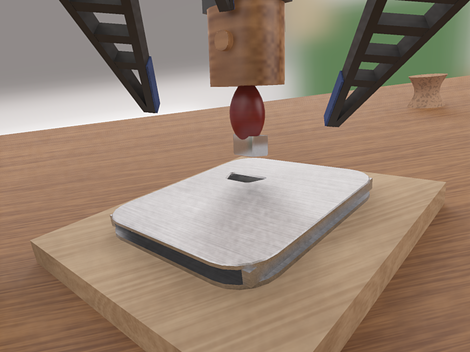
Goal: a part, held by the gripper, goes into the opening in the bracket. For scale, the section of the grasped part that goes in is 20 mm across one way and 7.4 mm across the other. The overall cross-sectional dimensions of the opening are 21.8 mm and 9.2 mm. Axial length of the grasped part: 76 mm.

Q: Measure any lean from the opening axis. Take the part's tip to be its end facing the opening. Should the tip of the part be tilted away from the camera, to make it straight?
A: Yes
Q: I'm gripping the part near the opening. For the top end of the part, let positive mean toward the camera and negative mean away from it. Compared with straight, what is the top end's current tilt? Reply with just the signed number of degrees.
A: -5
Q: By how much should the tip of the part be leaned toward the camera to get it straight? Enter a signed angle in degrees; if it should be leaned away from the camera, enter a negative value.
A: -5°
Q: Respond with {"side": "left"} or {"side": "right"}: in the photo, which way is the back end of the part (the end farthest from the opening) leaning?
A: {"side": "right"}
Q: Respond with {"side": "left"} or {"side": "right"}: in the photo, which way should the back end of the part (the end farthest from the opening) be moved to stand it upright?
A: {"side": "left"}
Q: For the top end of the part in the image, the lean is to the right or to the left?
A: right
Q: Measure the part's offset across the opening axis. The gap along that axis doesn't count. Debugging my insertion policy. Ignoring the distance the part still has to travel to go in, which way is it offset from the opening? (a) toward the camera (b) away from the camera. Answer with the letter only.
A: b
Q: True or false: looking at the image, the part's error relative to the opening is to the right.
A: True
